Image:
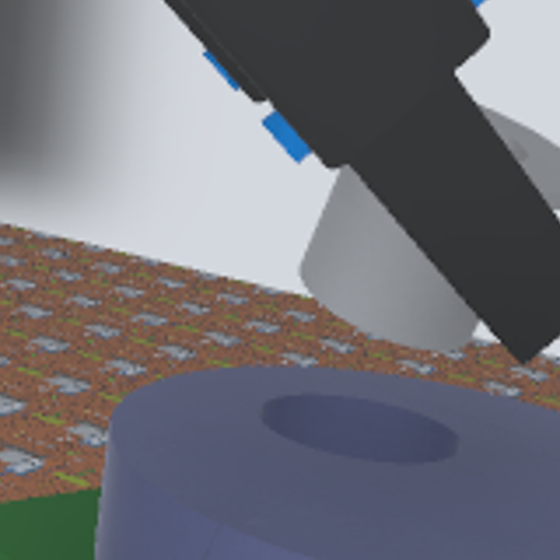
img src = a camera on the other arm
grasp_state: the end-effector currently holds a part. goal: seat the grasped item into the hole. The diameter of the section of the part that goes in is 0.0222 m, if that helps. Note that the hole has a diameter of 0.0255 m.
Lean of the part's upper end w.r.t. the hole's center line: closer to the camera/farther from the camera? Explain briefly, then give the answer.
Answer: If it were straight, the part would be seen about 79° from end-on
It's seen about 68° from end-on
Its upper end leans 79 - 68 = 11° closer to the camera, so its lower end points farther from the camera
Answer: Closer
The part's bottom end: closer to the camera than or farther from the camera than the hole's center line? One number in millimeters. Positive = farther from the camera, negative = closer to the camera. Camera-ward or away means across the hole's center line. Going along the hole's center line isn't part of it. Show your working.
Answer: Lower end at x=385, y=300, hole at x=358, y=426
Gap along the axis ≈ 16.7 mm
Pushed straight in, it lands at x=363, y=429
Its miss has a component of 2.6 px closer to the camera
Scale that way ≈ 2.35 px/mm
Offset = 2.6 / 2.35 = 1.1 mm
Answer: -1.1
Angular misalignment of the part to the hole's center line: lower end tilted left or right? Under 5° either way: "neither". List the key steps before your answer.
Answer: Lower end at x=385, y=300
10 mm back along its center line: x=417, y=228
If it were straight, that would be at x=398, y=219
The difference has a component of 20.8 px right
At about 8.58 px/mm, that's 20.8 / 8.58 = 2.4 mm
Its upper end leans asin(2.4 / 10) = 14° that way, so its lower end points left
Answer: Left
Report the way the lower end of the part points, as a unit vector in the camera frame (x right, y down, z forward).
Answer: [-0.30, 0.85, 0.44]
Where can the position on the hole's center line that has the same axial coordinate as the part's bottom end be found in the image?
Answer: x=379, y=297
